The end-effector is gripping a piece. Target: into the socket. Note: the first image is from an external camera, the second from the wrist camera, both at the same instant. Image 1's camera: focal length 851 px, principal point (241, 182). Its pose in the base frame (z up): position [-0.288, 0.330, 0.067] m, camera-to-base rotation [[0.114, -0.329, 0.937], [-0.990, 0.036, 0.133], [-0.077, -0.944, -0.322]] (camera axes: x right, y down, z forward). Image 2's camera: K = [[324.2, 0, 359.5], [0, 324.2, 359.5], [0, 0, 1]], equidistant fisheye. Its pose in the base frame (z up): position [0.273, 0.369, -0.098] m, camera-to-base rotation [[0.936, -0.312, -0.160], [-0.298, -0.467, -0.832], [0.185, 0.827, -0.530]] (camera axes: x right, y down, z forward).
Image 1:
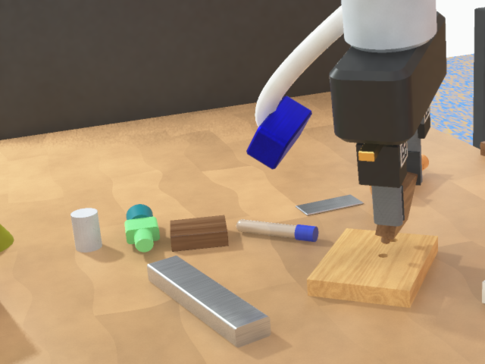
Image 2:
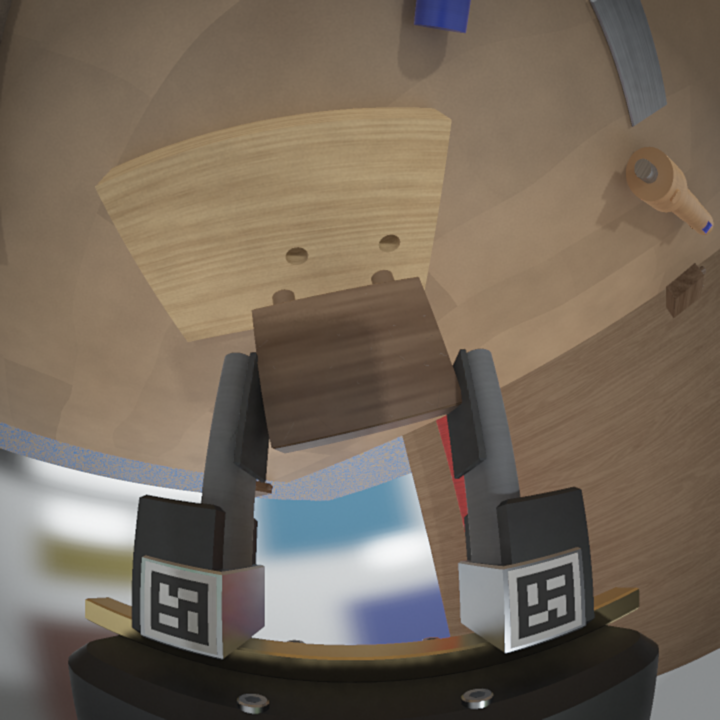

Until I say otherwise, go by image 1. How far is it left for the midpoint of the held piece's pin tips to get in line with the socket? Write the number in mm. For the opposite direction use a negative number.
1

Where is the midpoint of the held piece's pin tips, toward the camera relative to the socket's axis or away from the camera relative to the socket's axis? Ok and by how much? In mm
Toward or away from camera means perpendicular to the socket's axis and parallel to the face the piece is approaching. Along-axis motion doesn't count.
6 mm toward

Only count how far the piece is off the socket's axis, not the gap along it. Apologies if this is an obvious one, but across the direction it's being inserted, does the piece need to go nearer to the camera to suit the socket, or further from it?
further
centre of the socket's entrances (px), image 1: (388, 247)
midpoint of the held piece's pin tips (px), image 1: (390, 235)
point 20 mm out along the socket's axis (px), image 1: (387, 221)
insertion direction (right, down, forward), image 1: [0.08, 0.94, 0.32]
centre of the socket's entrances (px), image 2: (343, 249)
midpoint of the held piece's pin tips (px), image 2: (332, 284)
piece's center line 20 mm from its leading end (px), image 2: (348, 349)
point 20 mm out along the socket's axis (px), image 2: (355, 296)
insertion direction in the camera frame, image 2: [-0.19, -0.83, 0.53]
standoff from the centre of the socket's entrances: 11 mm
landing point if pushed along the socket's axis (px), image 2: (327, 258)
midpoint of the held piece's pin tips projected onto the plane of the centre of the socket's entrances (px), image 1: (390, 250)

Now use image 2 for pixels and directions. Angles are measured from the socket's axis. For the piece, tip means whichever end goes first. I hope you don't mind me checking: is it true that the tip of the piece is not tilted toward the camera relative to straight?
No

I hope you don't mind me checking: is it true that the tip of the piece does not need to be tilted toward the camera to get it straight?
Yes
